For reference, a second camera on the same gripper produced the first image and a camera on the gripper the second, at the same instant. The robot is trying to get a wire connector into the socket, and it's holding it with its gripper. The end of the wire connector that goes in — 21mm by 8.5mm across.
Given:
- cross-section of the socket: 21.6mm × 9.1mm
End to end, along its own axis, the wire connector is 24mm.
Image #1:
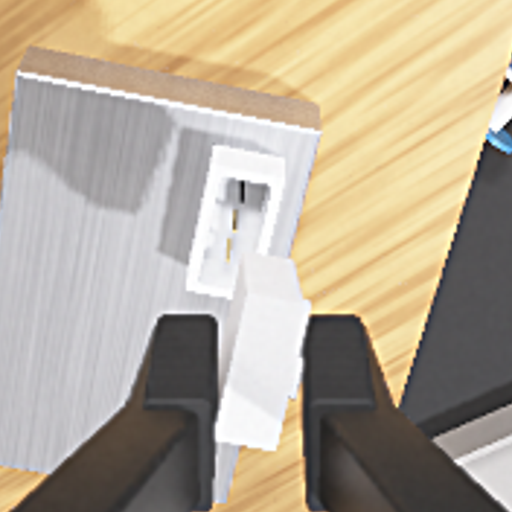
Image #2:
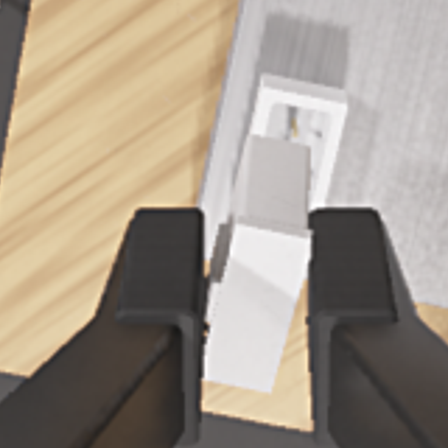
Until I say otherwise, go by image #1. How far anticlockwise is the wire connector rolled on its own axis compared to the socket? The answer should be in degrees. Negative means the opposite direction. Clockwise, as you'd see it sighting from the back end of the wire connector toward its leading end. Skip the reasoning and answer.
-1
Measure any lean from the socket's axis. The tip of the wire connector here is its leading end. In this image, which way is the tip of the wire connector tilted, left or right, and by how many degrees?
Left, 2 degrees
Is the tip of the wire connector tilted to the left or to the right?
The tip is tilted to the left.
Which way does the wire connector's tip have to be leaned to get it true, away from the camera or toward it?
Toward
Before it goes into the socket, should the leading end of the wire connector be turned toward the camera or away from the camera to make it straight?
toward
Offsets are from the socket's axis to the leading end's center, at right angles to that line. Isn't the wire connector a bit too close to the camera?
No
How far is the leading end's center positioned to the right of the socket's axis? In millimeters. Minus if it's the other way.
+4
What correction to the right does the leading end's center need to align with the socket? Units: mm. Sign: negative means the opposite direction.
-4
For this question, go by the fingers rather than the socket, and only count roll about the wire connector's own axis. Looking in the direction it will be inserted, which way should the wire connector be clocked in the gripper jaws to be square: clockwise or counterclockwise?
Counterclockwise
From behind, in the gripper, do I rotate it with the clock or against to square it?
against
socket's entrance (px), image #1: (234, 235)
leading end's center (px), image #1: (254, 316)
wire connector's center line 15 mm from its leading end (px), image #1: (258, 351)
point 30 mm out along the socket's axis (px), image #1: (230, 328)
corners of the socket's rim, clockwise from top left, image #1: (220, 174), (273, 185), (247, 293), (196, 283)
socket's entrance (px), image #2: (286, 177)
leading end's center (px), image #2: (262, 206)
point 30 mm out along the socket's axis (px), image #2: (291, 251)
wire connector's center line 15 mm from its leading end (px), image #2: (257, 270)
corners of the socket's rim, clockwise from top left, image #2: (271, 100), (333, 113), (301, 251), (240, 239)
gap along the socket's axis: 22 mm
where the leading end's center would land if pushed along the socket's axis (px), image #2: (262, 156)
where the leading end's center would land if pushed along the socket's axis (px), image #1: (255, 251)
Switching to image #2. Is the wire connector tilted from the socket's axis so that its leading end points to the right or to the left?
right
